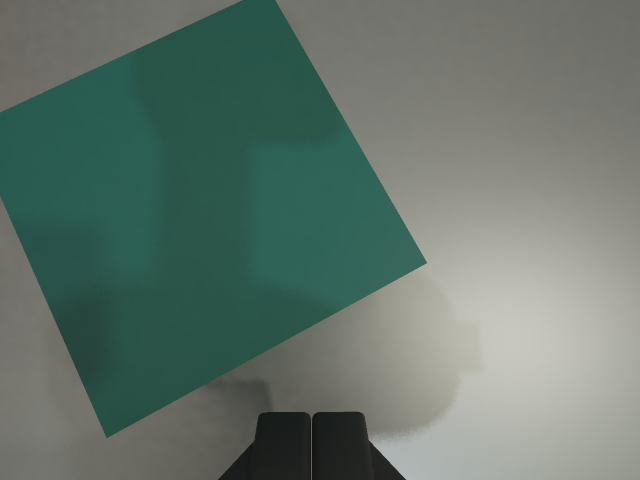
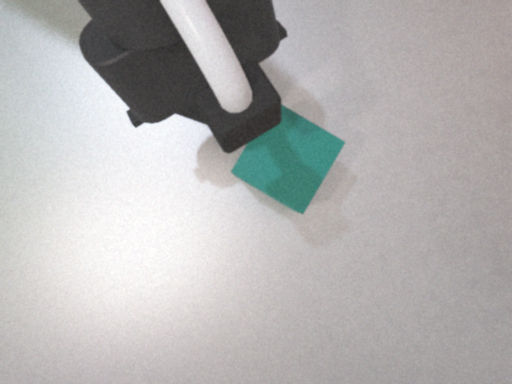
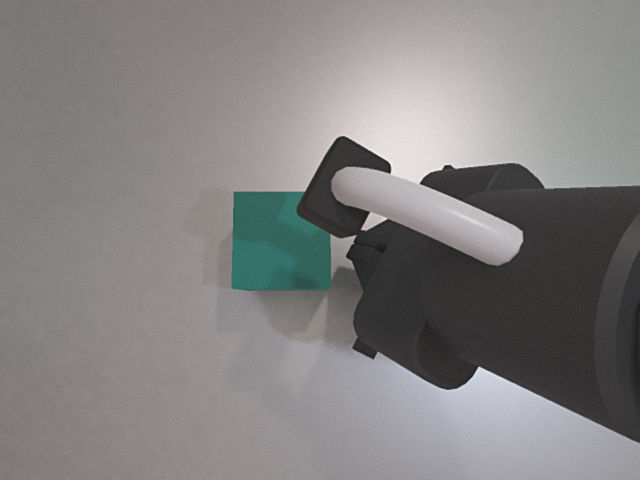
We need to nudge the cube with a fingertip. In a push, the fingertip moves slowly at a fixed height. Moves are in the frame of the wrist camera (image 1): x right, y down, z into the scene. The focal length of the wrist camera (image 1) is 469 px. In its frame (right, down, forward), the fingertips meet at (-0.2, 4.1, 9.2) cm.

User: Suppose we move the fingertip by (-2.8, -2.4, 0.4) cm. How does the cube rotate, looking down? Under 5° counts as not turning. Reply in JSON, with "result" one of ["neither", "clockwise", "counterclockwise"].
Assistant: {"result": "clockwise"}

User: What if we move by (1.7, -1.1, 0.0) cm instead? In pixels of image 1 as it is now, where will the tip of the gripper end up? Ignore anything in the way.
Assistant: (396, 396)

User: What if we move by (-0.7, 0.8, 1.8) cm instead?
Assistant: (280, 452)

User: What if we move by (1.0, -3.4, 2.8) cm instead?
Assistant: (353, 269)

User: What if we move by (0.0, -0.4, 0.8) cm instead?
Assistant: (313, 415)
